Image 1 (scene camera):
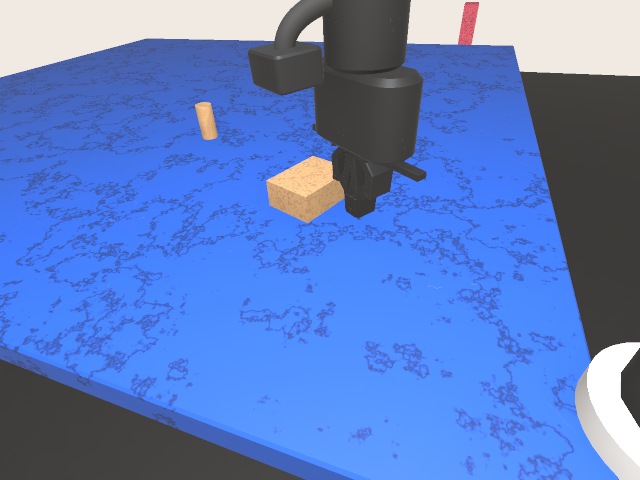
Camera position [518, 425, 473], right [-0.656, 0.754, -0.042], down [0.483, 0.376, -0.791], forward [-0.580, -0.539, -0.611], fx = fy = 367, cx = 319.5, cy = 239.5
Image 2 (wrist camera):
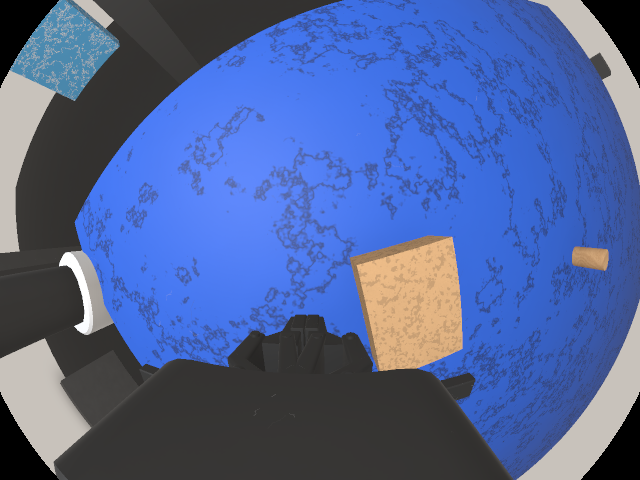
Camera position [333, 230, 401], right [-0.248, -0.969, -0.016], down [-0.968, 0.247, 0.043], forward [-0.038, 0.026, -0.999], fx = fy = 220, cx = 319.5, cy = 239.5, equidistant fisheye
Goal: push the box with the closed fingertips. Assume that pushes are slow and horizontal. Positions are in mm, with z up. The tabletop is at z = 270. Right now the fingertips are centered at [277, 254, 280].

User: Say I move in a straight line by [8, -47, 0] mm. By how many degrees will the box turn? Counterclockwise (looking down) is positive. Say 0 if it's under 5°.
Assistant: -15

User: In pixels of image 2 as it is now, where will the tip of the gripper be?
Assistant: [382, 299]

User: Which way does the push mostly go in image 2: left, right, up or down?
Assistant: right

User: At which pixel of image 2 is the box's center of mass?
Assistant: [409, 306]

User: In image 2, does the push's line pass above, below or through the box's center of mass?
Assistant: Above it
